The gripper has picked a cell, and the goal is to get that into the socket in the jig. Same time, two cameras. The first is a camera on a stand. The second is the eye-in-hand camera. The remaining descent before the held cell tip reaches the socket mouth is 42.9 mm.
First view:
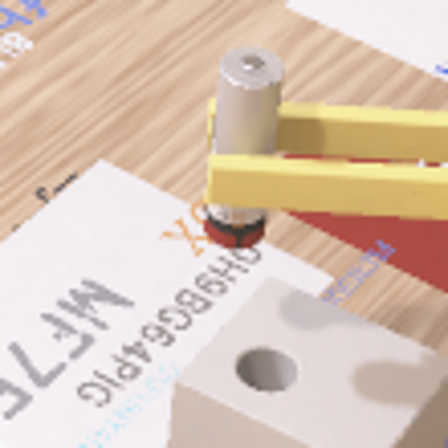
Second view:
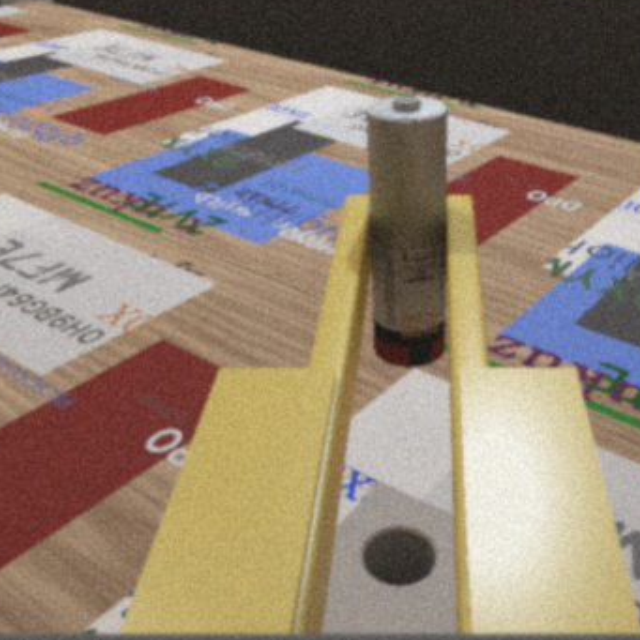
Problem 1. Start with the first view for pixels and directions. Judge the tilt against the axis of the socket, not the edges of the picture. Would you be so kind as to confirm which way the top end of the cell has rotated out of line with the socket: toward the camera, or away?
Toward
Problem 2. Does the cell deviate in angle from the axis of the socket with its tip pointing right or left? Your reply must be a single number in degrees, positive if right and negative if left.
0
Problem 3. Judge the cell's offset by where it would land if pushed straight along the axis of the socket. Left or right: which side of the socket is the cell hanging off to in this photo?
left
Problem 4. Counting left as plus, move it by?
-11.8 mm
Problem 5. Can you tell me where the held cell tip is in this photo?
(234, 229)
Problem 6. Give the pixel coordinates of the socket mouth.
(267, 368)
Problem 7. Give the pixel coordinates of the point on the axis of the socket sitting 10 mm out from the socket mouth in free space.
(271, 338)
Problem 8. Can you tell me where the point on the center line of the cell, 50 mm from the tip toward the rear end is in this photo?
(252, 65)
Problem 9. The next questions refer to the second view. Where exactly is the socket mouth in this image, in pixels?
(399, 554)
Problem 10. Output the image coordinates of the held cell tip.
(409, 348)
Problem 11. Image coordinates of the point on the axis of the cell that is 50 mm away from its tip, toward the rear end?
(406, 107)
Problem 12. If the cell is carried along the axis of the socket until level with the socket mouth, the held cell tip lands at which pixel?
(404, 514)
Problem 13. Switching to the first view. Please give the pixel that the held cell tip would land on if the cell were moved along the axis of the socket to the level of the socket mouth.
(219, 363)
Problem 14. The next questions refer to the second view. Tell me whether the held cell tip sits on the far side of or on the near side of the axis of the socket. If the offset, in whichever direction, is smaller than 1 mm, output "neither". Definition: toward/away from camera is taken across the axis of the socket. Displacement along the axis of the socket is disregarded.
far side
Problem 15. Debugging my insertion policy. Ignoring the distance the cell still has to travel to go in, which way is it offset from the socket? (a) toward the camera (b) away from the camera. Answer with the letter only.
b
